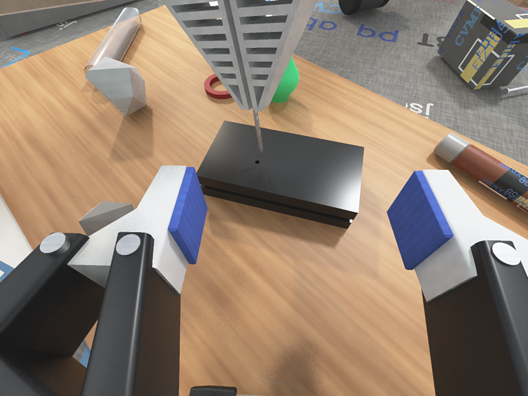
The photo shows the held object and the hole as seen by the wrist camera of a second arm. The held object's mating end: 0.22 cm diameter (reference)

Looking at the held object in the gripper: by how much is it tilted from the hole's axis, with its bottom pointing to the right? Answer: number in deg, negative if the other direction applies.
+6

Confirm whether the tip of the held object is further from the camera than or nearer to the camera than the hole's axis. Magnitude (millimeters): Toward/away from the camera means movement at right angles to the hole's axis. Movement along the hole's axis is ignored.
nearer, 1.0 mm

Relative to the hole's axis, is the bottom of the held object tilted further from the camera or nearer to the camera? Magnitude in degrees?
nearer, 19 degrees

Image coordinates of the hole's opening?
[257, 162]

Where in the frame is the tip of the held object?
[261, 155]

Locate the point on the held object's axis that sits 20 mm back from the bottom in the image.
[256, 119]

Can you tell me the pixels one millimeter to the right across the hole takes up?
1.8

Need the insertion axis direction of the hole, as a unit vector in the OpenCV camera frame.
[0.01, 0.53, 0.85]

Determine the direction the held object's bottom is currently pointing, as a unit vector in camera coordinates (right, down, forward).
[0.13, 0.77, 0.62]

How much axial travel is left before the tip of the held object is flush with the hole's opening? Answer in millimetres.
6.5 mm

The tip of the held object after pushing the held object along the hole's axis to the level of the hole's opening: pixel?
[262, 163]
